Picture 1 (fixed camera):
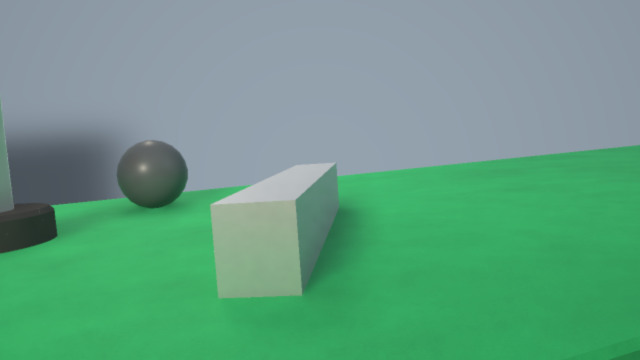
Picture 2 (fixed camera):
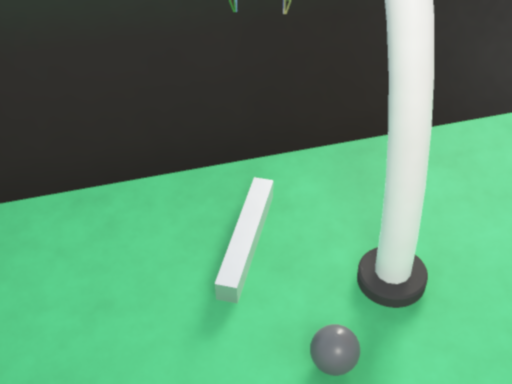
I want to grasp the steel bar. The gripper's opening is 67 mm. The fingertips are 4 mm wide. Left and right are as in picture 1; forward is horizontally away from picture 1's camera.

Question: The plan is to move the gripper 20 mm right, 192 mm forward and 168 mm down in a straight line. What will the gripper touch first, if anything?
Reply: Nothing
